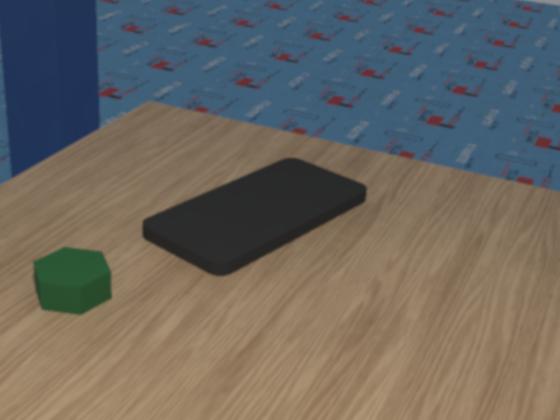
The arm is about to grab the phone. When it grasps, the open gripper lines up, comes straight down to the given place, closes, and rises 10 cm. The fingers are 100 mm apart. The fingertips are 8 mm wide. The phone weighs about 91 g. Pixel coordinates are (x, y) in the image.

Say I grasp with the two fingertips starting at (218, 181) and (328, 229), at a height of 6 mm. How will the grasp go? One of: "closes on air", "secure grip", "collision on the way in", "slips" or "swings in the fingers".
secure grip
